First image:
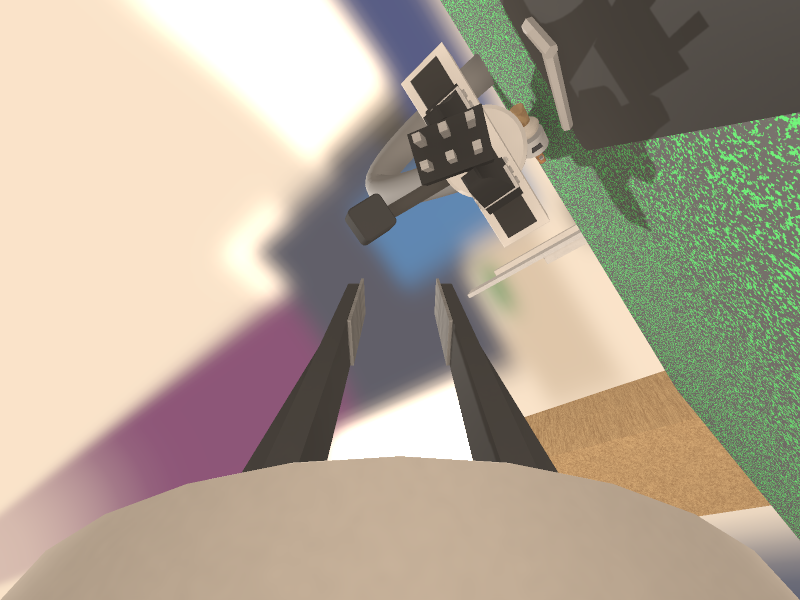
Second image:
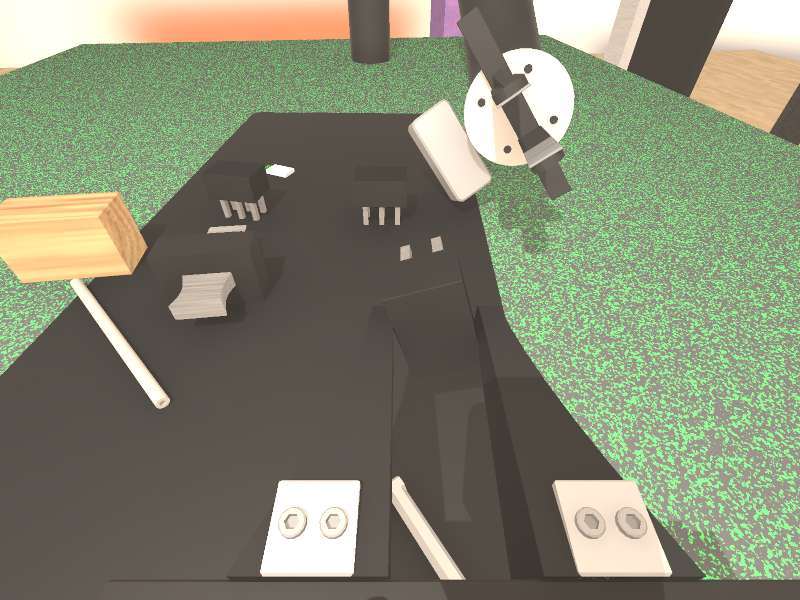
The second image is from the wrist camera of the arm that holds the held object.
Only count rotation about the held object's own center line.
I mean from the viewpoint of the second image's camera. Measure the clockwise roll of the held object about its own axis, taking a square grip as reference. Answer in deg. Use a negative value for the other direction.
-17
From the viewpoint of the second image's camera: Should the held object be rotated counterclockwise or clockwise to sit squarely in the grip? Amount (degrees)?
clockwise, 17°
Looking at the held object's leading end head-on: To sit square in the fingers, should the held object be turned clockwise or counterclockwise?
counterclockwise
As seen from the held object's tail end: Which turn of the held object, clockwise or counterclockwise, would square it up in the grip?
clockwise
